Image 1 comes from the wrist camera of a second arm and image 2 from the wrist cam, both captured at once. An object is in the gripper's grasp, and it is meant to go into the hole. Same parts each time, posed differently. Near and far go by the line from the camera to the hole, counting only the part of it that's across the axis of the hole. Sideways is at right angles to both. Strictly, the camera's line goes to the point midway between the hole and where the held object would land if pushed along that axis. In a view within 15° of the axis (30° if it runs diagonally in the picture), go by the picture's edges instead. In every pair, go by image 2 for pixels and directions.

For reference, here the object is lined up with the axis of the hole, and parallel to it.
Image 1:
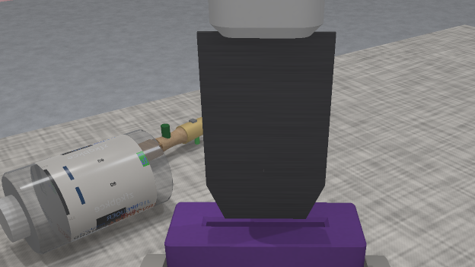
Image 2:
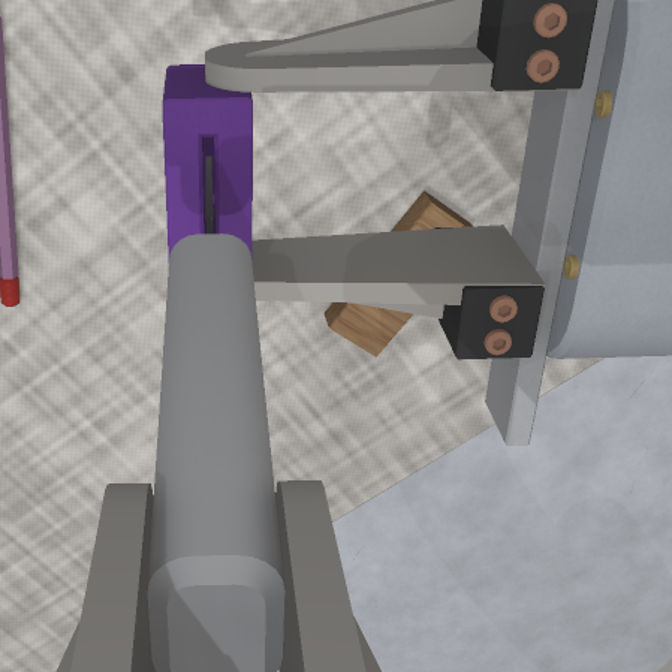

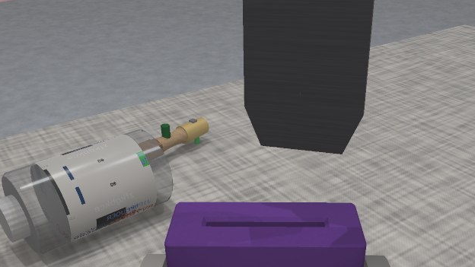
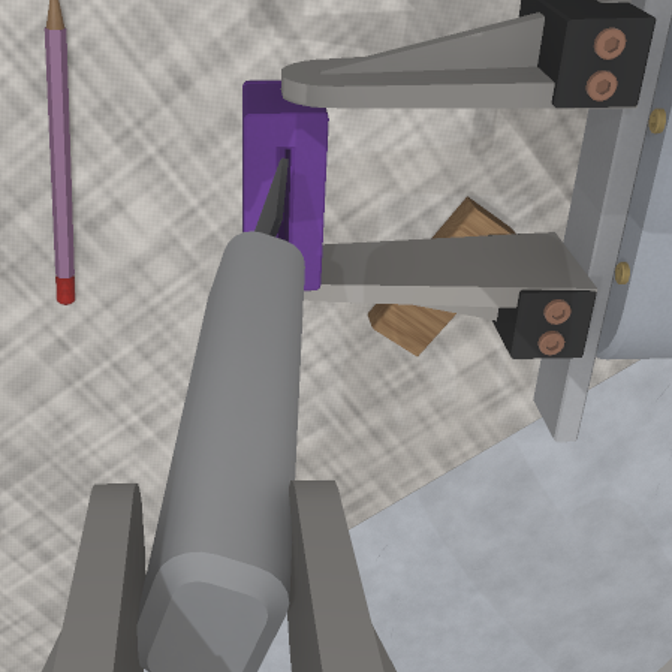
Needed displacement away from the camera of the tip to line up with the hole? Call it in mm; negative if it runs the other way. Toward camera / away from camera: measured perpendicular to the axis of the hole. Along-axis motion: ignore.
8
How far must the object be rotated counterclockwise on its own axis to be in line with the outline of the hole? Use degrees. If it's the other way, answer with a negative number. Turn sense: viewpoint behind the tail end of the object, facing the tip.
18
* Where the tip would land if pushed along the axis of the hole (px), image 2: (264, 175)
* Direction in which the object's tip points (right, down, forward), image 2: [0.11, -0.55, 0.83]

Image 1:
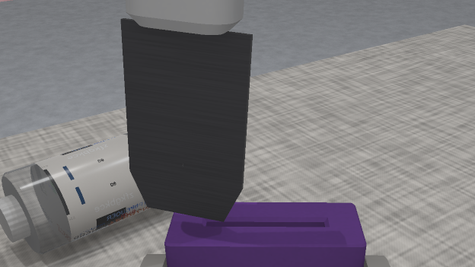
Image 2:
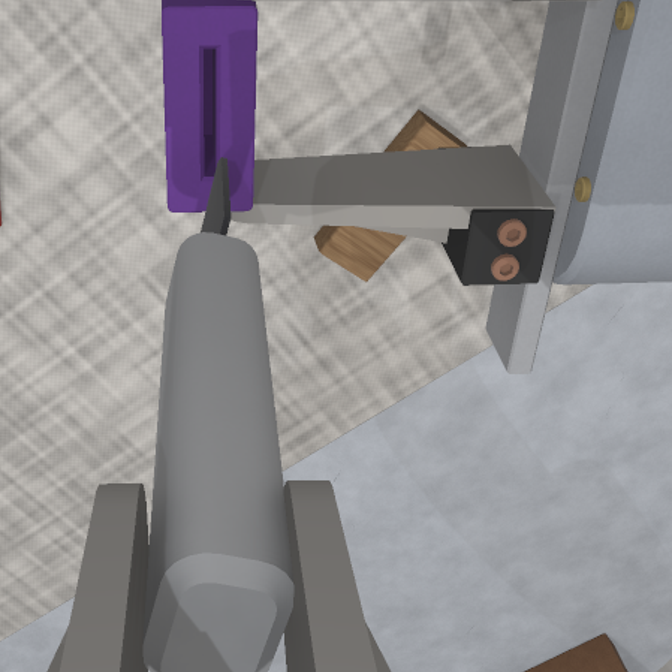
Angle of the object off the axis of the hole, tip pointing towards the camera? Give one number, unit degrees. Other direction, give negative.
-4
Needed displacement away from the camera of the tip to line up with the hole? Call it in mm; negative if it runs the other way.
-17
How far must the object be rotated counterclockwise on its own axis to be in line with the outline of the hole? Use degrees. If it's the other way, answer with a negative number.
14
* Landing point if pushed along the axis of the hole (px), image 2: (209, 197)
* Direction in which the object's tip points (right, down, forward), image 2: [0.00, -0.55, 0.83]

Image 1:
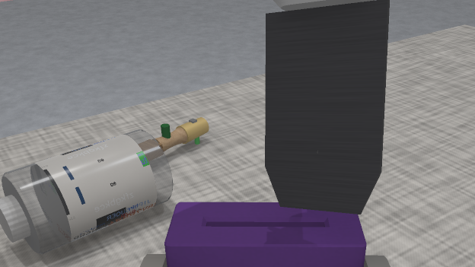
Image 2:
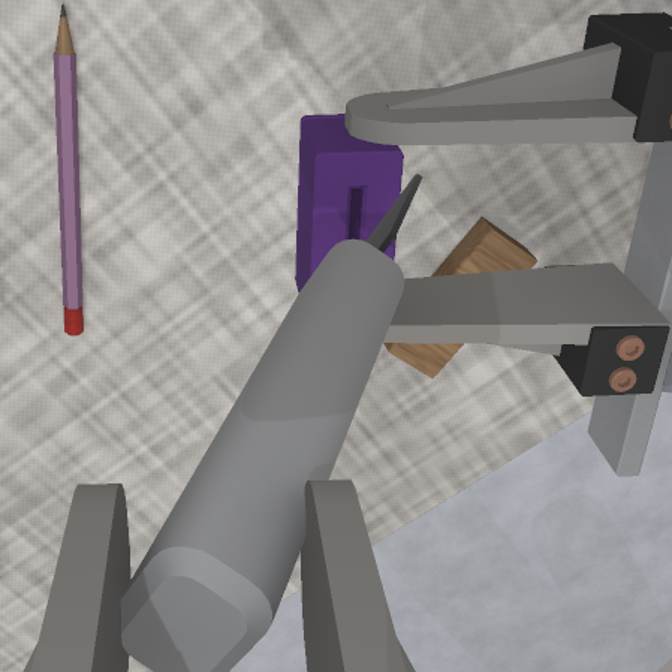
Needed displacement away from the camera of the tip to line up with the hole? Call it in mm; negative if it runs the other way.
7
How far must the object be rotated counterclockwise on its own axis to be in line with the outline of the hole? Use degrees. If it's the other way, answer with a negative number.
30
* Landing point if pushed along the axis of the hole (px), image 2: (384, 199)
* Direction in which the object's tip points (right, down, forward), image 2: [0.32, -0.53, 0.79]

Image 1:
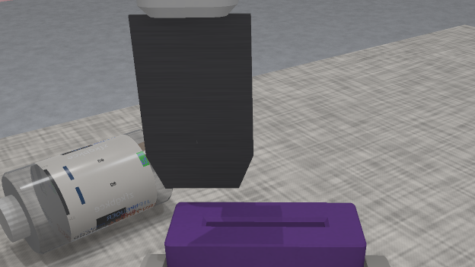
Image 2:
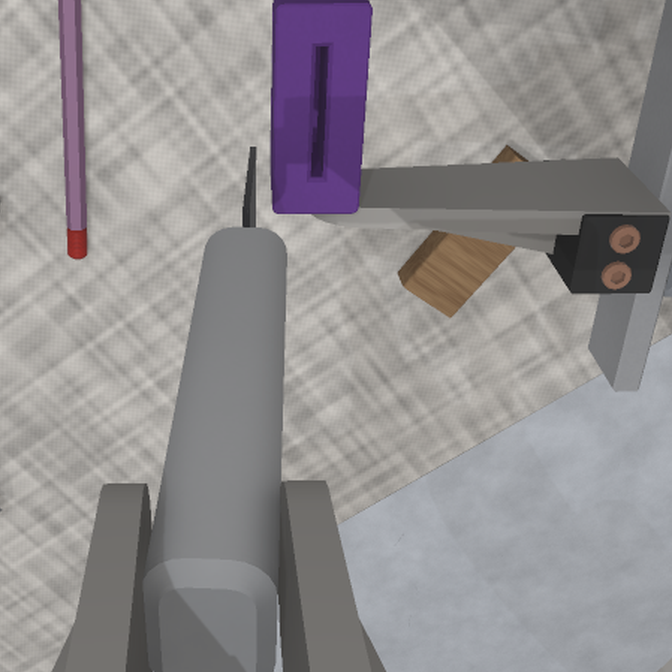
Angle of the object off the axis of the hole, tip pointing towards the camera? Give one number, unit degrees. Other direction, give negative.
0
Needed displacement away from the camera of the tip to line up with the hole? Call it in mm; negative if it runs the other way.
-13
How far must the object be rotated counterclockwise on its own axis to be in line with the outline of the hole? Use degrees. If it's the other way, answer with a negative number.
0
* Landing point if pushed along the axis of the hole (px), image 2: (254, 188)
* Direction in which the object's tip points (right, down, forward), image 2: [0.08, -0.57, 0.82]

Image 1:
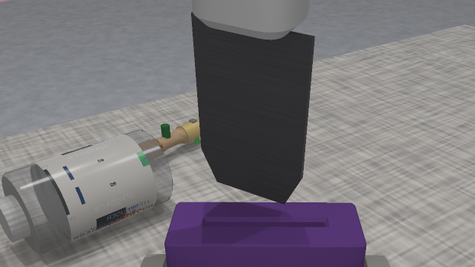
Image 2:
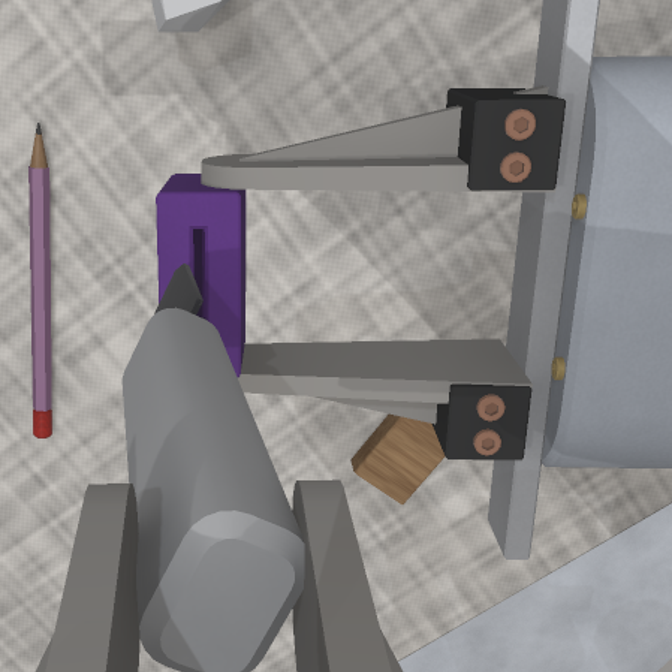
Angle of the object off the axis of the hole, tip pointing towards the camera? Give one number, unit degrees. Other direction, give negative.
-5
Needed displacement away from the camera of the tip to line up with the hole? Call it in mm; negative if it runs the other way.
-6
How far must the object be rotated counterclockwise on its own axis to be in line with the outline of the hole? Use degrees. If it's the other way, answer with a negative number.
27
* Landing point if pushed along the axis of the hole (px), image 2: (160, 304)
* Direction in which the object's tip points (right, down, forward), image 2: [-0.09, -0.36, 0.93]
